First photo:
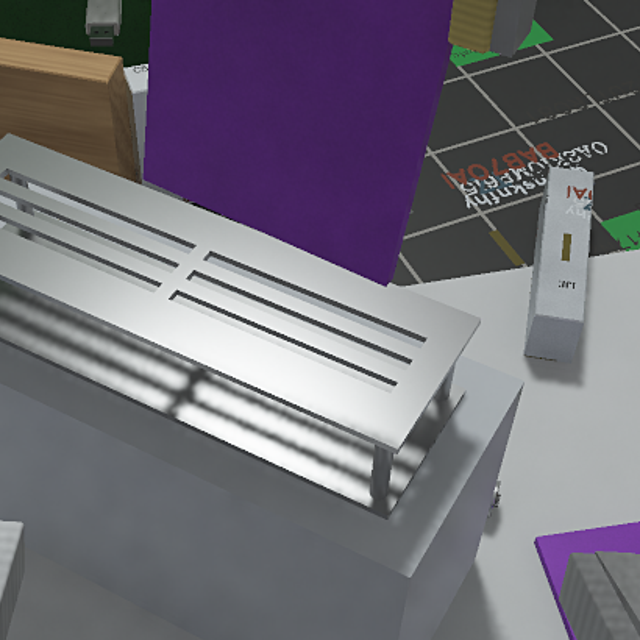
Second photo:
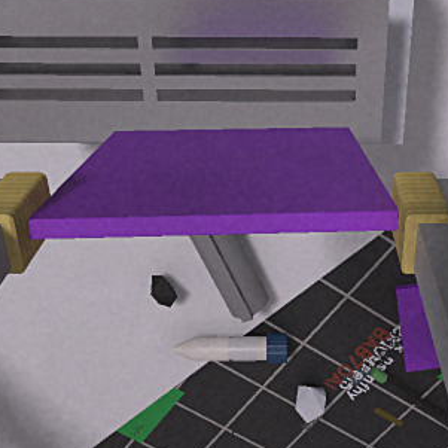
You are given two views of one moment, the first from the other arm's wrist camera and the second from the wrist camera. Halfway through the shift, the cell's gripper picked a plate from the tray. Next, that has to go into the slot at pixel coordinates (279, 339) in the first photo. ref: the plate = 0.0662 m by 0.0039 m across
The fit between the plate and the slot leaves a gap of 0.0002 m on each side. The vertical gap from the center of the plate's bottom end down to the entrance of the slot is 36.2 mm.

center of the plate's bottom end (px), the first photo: (264,228)
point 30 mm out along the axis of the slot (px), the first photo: (280,253)
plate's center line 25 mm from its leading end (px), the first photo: (278,135)
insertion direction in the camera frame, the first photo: [0.00, 0.59, 0.81]
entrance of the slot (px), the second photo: (256,95)
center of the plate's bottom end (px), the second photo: (233,135)
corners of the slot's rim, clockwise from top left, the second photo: (156,89), (355,90), (355,102), (157,101)
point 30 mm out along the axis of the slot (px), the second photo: (249,127)
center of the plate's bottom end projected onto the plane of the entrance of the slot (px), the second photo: (243,95)
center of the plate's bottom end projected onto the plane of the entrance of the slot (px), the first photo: (264,333)

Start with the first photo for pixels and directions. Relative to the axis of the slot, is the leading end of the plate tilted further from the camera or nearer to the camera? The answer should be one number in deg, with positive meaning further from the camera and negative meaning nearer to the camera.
-6

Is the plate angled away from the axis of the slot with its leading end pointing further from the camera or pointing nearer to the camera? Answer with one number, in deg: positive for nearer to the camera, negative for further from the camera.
6

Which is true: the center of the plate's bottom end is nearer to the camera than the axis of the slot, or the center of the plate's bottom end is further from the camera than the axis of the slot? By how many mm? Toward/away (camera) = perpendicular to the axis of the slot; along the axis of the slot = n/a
2.1 mm further

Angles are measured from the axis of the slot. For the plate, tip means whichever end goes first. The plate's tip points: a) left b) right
a

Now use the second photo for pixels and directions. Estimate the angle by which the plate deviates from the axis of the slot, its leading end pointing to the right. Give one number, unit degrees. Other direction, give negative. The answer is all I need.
-1

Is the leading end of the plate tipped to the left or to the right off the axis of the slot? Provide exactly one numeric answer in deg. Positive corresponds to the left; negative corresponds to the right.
1
